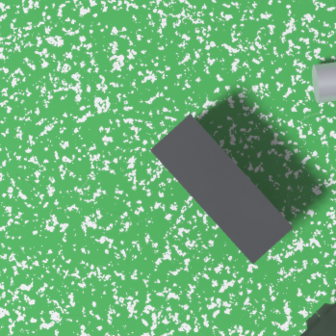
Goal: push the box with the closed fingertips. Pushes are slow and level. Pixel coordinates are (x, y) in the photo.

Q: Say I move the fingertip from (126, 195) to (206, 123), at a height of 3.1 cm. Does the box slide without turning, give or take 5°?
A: No.
